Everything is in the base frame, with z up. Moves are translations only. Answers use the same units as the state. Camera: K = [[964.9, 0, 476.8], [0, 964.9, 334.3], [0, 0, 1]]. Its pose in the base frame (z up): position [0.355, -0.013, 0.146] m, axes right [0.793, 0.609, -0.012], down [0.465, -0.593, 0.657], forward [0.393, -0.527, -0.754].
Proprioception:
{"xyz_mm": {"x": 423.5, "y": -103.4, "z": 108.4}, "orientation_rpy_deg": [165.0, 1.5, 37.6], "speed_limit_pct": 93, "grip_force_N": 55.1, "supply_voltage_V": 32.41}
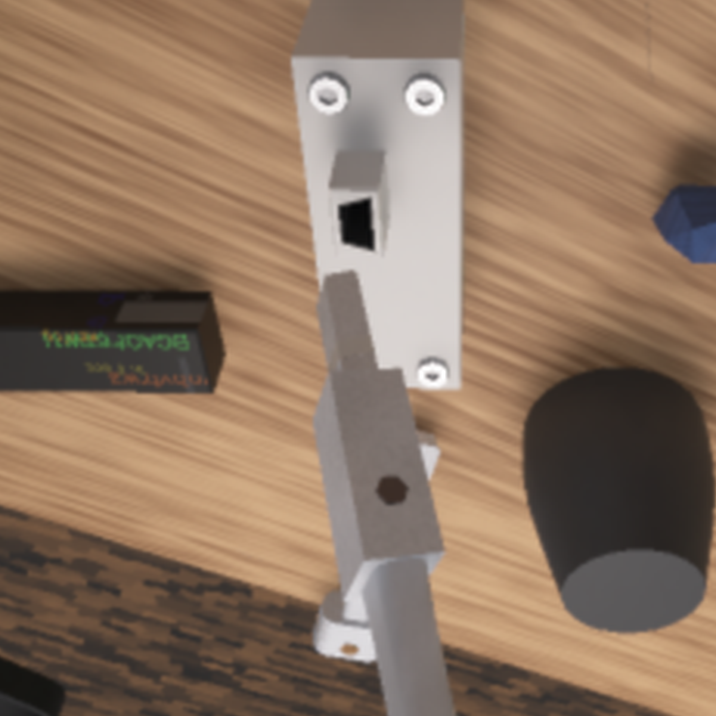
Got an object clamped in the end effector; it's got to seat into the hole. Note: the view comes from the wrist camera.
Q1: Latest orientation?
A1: [165.0, 1.5, 37.6]

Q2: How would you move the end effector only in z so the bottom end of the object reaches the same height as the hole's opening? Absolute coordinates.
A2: {"x": 423.5, "y": -103.4, "z": 92.6}

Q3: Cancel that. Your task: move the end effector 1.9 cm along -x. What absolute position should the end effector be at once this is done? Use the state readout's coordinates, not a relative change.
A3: {"x": 404.5, "y": -103.4, "z": 108.4}
